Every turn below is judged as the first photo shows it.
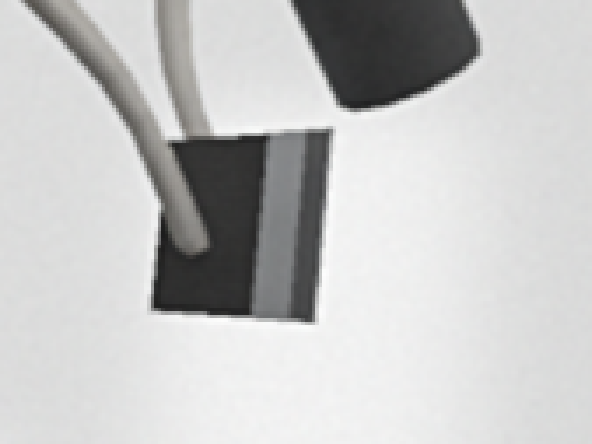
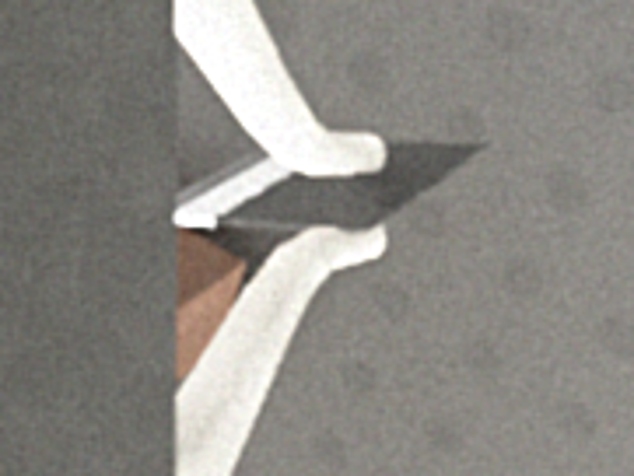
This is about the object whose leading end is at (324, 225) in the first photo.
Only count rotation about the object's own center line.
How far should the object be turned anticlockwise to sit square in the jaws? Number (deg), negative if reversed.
20
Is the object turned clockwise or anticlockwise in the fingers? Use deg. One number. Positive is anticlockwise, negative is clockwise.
-20
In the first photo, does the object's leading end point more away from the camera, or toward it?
Toward
